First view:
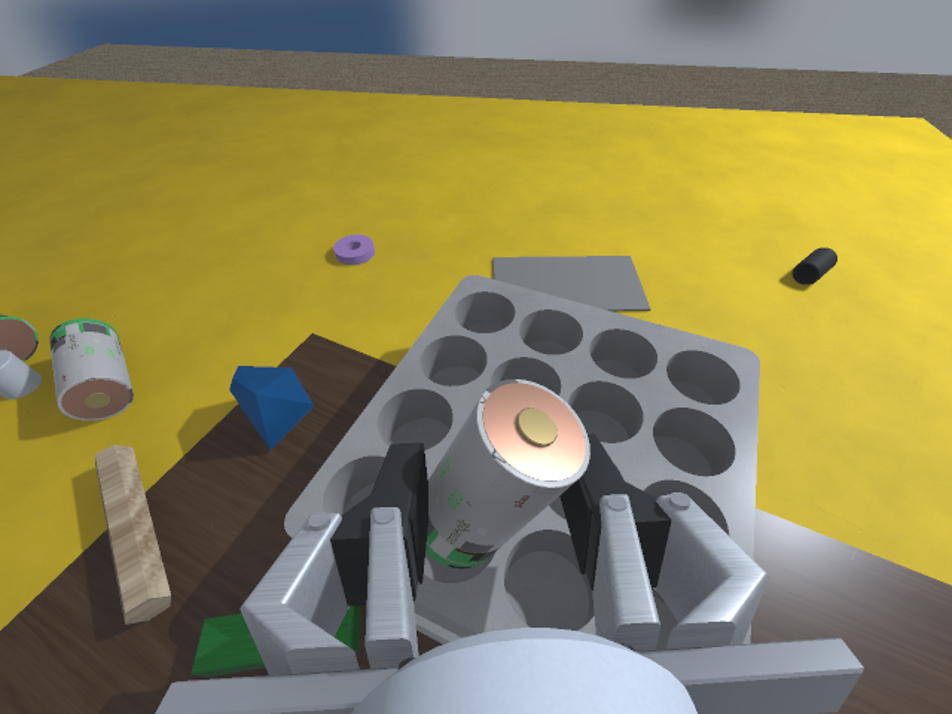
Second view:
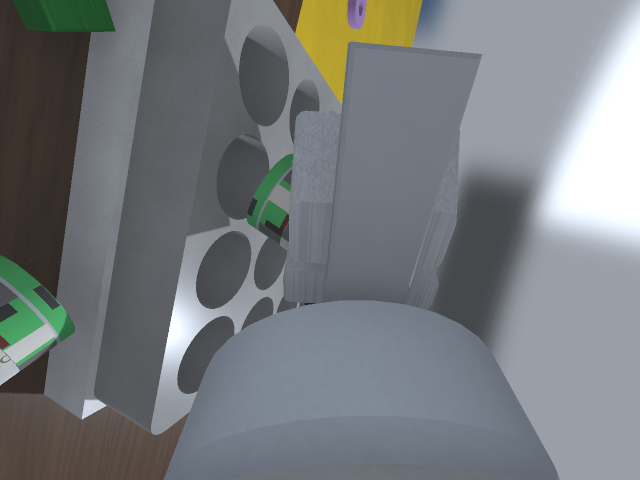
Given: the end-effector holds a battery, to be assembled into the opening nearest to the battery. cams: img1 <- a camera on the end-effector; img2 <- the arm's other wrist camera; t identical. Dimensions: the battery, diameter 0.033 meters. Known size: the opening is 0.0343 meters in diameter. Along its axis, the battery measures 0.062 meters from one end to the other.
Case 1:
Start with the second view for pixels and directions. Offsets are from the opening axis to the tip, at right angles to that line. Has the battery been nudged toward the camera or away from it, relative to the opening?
Away from it
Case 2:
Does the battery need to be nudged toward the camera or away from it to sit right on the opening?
Toward it
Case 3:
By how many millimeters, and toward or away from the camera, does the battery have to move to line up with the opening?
2 mm toward the camera.
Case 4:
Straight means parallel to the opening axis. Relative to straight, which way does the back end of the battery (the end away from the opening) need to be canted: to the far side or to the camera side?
Camera side
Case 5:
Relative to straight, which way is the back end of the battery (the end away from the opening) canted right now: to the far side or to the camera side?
Far side
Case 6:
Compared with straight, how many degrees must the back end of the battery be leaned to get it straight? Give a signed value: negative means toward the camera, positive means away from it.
-12°
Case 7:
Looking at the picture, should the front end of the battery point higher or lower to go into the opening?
lower
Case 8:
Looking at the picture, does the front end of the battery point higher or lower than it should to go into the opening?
higher
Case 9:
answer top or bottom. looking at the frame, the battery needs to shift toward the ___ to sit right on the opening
top
